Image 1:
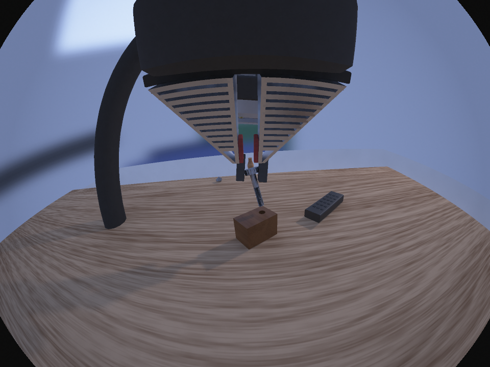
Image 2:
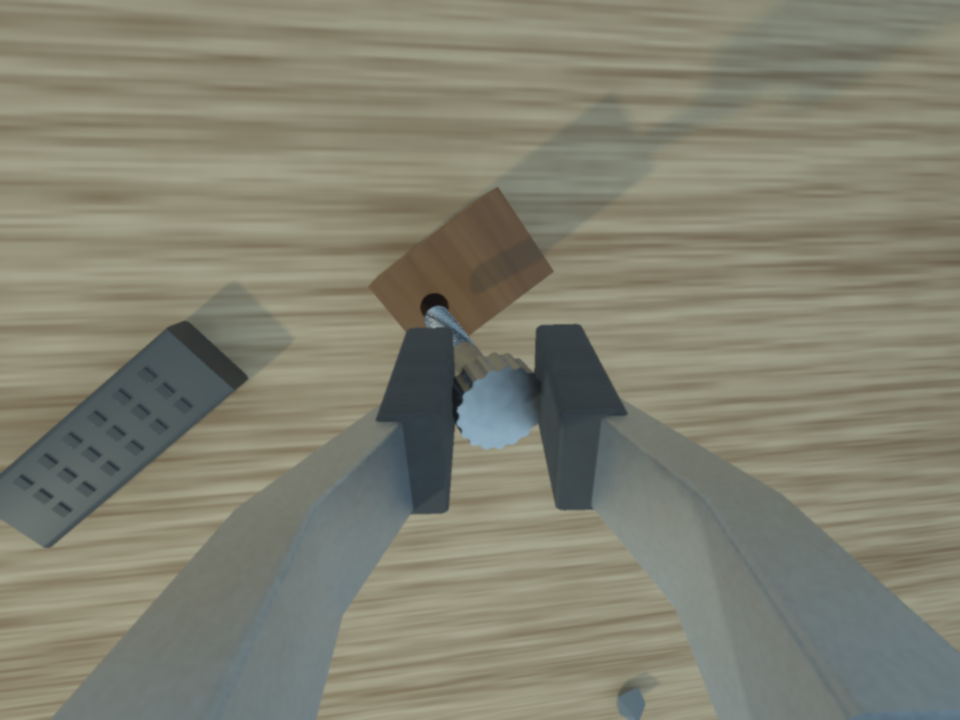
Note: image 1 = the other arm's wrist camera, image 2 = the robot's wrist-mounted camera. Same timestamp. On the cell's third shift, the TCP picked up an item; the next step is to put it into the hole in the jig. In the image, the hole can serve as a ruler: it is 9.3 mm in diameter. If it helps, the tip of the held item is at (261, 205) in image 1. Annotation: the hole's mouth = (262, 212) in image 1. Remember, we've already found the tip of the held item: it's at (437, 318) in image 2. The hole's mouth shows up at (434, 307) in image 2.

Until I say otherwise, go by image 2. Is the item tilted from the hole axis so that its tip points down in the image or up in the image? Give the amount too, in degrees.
10 degrees up
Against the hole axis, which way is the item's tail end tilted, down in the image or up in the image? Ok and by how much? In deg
10 degrees down
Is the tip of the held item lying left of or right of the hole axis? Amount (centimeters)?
0.03 cm right
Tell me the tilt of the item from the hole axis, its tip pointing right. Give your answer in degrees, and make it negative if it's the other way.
-12
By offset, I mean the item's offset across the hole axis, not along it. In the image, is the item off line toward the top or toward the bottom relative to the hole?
Toward the bottom
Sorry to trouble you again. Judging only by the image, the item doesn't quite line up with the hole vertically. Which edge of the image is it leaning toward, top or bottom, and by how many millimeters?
Bottom, 1.7 mm
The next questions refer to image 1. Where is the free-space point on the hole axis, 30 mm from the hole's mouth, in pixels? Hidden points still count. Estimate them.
(261, 192)
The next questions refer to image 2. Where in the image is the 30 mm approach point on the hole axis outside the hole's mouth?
(439, 326)
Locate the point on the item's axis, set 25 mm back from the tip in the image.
(462, 353)
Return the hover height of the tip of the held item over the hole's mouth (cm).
0.96
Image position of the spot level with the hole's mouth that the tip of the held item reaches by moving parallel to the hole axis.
(435, 312)
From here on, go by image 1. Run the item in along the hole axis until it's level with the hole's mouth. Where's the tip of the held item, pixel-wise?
(261, 211)
